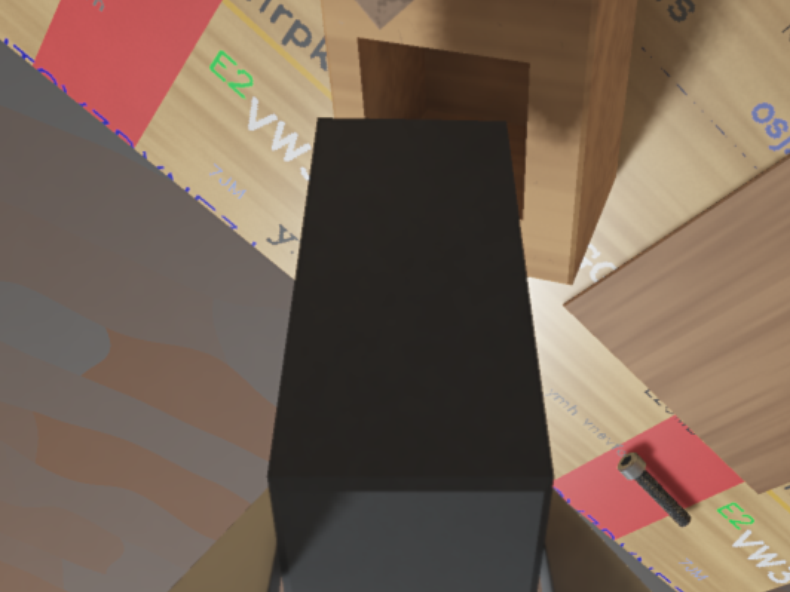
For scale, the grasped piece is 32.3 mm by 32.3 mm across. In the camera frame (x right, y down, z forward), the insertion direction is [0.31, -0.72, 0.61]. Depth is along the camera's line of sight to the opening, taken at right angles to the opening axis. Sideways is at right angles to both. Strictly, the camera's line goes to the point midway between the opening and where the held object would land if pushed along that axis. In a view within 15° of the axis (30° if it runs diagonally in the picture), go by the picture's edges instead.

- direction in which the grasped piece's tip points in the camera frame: [-0.04, -0.72, 0.69]
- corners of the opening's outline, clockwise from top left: [356, 37], [529, 62], [523, 220], [371, 192]
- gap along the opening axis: 23 mm
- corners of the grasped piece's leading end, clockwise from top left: [325, 120], [498, 124], [488, 269], [334, 267]
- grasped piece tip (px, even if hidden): [412, 199]
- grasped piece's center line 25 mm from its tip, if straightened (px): [361, 282]
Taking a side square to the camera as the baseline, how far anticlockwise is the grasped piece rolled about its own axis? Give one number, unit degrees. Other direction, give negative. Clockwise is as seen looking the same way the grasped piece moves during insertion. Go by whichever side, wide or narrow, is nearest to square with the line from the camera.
0
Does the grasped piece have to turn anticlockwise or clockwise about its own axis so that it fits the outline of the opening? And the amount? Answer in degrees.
anticlockwise, 2°
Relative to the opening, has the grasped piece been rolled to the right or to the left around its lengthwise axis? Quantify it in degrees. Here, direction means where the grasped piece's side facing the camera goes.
right, 2°
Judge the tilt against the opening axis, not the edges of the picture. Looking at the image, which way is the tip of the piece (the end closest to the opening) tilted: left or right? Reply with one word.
left
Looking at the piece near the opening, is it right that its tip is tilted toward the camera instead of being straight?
No
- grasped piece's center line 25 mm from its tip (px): [412, 279]
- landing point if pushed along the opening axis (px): [451, 136]
